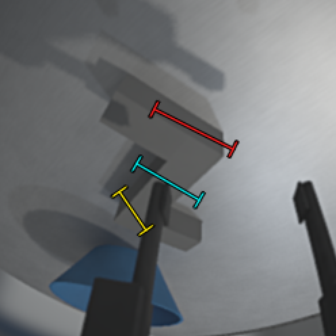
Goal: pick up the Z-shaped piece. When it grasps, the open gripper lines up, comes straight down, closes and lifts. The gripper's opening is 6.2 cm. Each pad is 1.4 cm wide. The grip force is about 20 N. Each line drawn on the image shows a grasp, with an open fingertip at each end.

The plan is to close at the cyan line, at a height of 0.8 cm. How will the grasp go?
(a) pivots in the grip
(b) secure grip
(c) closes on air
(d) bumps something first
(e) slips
b
